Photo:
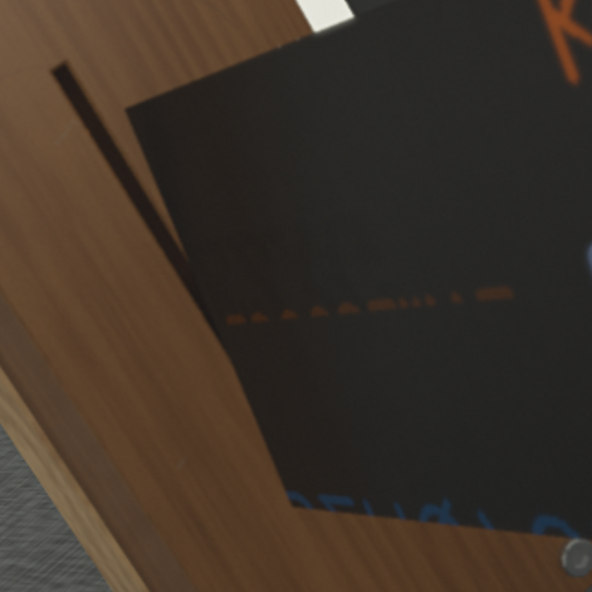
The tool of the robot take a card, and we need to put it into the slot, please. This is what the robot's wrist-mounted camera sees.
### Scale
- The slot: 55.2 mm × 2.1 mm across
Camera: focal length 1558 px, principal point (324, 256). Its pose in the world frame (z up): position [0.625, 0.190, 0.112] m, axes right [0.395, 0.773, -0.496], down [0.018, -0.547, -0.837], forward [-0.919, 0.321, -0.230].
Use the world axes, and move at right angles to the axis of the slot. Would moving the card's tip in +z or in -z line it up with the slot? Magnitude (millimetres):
+z, 7.3 mm
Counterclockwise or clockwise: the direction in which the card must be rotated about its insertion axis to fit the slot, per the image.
counterclockwise
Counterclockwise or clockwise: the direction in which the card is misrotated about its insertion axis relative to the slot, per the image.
clockwise
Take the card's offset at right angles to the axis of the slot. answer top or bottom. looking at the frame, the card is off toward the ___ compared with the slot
bottom
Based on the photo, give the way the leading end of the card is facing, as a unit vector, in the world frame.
[-0.99, -0.17, -0.01]
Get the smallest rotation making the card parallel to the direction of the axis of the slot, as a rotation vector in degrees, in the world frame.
[0, 0, -10]
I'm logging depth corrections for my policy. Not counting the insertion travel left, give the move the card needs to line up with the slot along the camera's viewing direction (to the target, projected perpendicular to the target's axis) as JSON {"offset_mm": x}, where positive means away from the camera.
{"offset_mm": -4.6}
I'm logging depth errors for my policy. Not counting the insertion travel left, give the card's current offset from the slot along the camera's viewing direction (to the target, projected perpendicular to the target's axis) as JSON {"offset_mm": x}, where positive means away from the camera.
{"offset_mm": 4.6}
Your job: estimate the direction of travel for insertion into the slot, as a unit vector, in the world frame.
[-1.00, 0.00, 0.00]
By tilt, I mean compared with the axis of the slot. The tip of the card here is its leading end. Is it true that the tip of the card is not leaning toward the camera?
No
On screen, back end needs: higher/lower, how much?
Lower, 7°
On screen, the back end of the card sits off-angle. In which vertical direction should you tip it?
Down
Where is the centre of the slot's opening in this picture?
(178, 260)
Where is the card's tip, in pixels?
(211, 310)
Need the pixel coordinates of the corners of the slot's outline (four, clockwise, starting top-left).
(53, 74), (68, 65), (295, 434), (283, 443)
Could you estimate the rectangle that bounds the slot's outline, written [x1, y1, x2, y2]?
[53, 65, 295, 443]
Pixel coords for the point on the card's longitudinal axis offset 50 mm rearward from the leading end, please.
(446, 283)
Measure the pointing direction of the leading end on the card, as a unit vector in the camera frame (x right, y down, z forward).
[-0.52, 0.08, 0.85]
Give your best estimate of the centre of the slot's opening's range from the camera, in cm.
19.3 cm
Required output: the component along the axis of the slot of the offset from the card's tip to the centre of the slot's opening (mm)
1.2 mm
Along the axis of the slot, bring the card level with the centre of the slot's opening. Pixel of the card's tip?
(208, 309)
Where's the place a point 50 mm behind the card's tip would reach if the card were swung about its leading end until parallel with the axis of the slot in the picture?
(385, 336)
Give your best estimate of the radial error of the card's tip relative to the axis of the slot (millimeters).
7.3 mm
